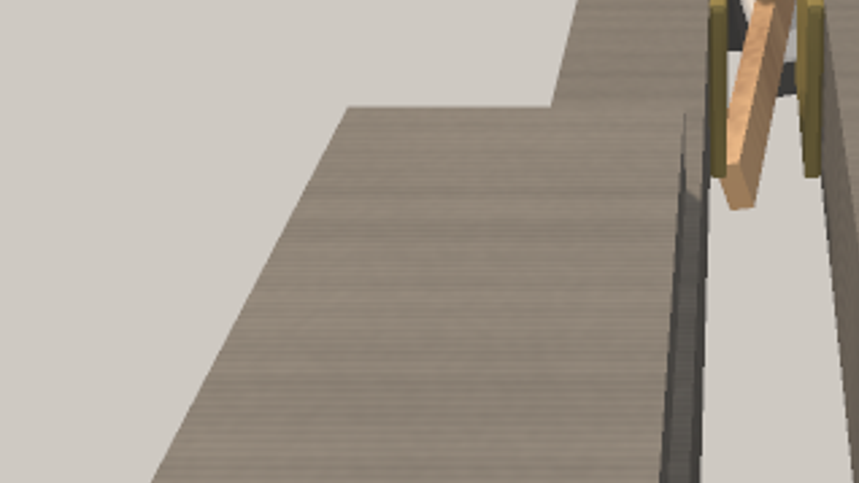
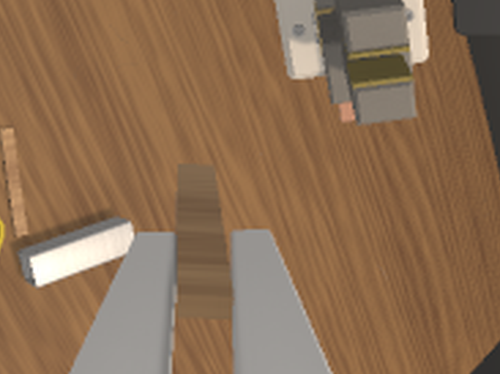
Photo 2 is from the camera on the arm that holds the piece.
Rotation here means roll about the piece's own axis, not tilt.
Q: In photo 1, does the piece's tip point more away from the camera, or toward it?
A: Toward
